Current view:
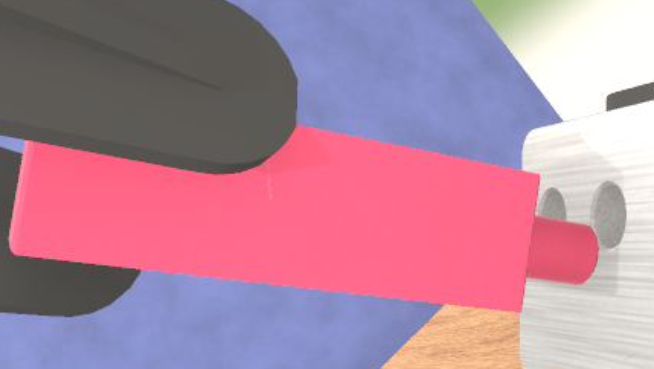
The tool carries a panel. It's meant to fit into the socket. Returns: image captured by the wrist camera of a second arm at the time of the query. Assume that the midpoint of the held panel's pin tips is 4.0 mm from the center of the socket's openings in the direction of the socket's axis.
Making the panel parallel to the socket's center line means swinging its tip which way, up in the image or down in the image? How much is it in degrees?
up, 7°

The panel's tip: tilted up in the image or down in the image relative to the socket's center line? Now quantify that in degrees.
down, 7°

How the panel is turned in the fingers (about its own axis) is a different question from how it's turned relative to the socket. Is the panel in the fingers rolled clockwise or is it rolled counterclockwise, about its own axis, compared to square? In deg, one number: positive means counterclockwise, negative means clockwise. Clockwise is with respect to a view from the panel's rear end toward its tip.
-26
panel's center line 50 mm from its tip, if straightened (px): (170, 248)

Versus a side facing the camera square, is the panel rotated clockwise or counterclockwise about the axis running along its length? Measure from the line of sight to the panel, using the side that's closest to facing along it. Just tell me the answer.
counterclockwise

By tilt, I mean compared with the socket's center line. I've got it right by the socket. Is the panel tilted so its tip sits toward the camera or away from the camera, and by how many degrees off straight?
Tip away from the camera, 2°

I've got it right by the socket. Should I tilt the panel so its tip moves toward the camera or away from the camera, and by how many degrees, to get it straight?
Tip toward the camera, 2°
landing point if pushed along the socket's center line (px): (578, 252)
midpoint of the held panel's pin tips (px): (553, 252)
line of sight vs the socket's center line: 61°
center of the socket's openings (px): (577, 218)
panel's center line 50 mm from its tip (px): (176, 194)
